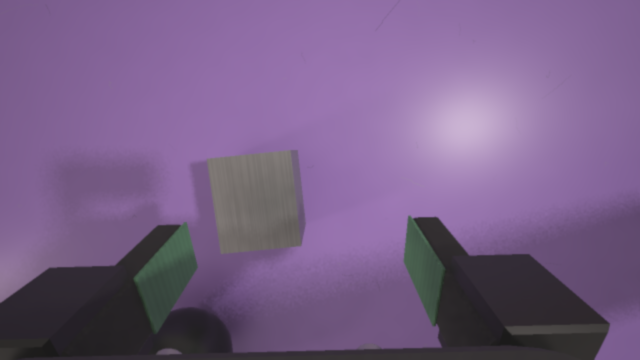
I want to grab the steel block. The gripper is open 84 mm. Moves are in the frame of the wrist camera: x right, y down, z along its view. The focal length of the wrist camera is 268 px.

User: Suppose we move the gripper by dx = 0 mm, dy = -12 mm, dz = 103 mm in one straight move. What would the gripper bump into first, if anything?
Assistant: The steel block

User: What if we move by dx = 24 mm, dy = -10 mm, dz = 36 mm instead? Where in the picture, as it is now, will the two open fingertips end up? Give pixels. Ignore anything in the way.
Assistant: (270, 209) and (428, 204)

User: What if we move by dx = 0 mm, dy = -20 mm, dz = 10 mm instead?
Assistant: (203, 193) and (398, 187)

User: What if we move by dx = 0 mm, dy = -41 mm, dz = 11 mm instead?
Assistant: (204, 146) and (397, 140)

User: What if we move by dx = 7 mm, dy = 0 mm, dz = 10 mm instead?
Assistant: (220, 239) and (415, 234)

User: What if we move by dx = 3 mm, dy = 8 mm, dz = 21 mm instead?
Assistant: (220, 251) and (398, 246)

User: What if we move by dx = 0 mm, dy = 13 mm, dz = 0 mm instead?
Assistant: (192, 277) and (405, 271)

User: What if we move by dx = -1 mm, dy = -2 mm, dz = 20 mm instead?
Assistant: (210, 230) and (388, 224)
